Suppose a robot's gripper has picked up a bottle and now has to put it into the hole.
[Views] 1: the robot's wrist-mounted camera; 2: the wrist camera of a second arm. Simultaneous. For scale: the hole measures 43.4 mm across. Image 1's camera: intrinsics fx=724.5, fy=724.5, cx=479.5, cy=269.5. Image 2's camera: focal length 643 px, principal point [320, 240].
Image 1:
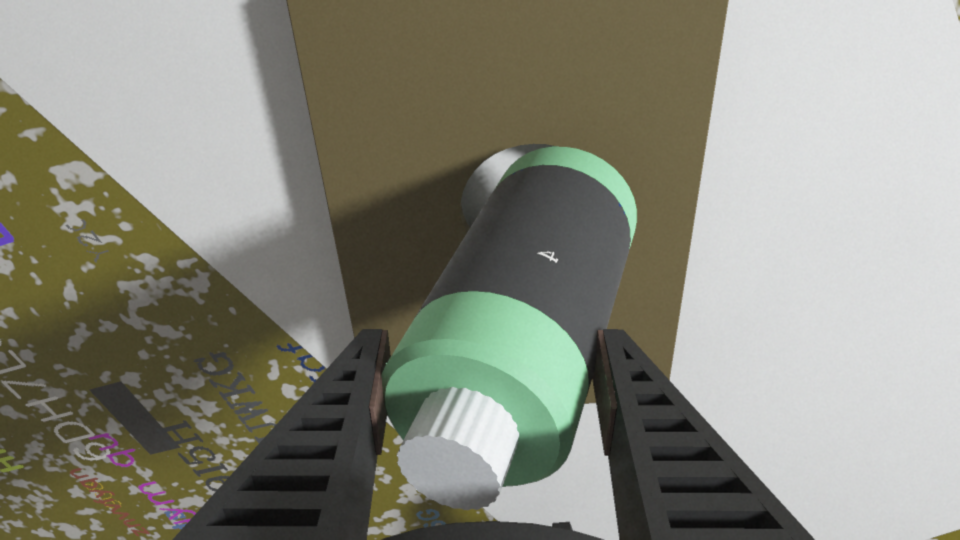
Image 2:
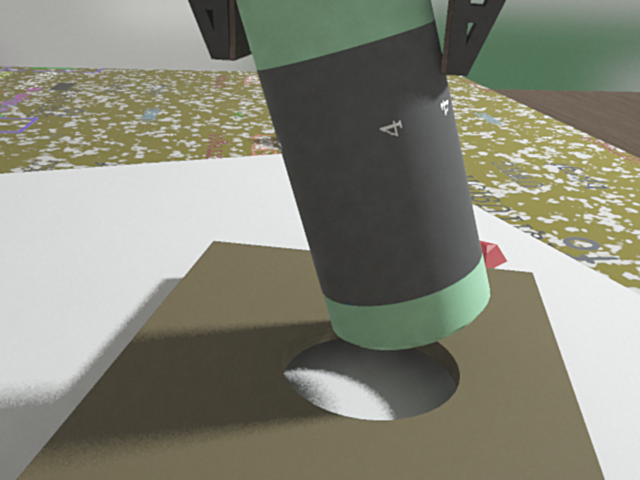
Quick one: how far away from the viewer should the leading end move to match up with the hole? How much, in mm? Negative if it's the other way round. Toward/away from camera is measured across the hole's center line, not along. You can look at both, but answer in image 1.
6
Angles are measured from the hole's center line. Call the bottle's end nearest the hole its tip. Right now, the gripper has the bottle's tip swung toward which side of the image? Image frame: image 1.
Right
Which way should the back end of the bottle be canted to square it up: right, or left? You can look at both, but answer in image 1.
It should be canted right.
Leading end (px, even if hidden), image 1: [566, 208]
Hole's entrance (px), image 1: [533, 209]
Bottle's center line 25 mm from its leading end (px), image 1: [543, 258]
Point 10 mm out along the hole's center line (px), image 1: [535, 228]
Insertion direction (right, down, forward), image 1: [0.01, -0.60, 0.80]
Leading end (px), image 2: [410, 311]
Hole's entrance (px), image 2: [370, 363]
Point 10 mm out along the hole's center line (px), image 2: [373, 327]
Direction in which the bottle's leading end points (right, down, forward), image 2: [0.26, 0.91, 0.32]
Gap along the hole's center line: 12 mm
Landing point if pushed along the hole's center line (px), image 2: [406, 351]
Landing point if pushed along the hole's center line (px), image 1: [562, 187]
